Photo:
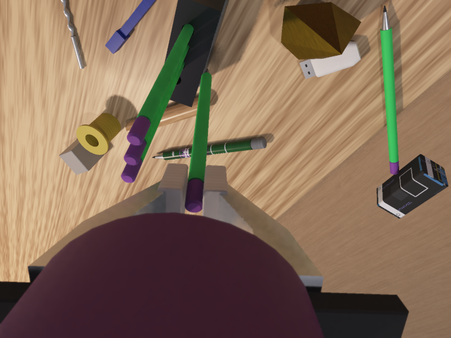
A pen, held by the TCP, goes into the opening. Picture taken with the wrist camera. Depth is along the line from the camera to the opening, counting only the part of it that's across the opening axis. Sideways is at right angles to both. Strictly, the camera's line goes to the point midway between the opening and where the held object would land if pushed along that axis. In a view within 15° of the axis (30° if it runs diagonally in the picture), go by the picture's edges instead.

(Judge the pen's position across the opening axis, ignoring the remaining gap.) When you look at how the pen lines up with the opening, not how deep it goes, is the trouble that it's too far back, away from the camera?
No
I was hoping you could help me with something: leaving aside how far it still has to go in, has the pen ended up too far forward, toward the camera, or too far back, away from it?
forward
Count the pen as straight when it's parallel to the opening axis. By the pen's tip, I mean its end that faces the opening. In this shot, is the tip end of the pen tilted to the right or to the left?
It's tilted to the left.
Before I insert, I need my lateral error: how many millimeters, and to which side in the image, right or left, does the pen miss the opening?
19 mm, right
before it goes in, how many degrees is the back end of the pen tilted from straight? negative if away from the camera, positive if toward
+9.3°
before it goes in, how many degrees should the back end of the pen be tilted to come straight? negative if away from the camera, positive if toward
-9.3°
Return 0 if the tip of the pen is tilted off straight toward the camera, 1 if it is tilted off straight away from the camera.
1
